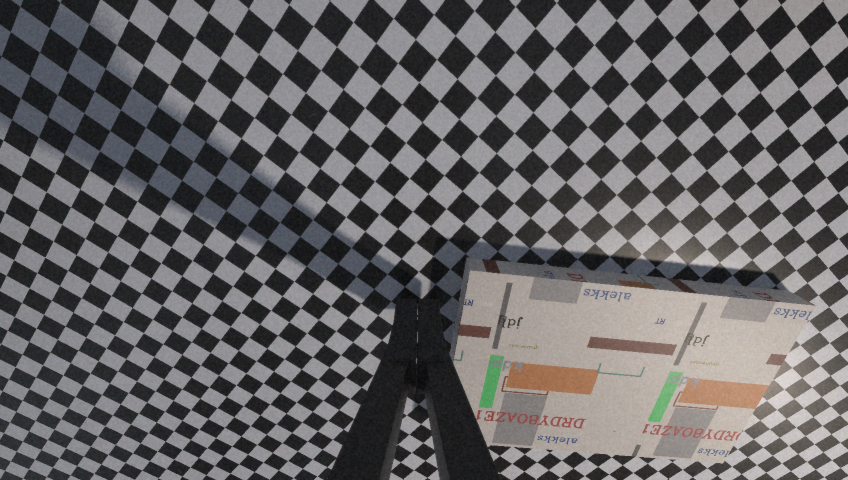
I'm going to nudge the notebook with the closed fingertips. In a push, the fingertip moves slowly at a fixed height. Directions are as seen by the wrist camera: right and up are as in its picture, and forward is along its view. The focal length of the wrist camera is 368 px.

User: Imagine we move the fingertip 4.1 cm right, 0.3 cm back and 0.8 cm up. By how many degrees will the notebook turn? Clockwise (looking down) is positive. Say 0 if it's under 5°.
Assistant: 12

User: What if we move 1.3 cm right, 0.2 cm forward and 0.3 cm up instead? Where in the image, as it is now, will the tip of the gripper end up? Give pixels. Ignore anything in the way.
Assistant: (447, 306)
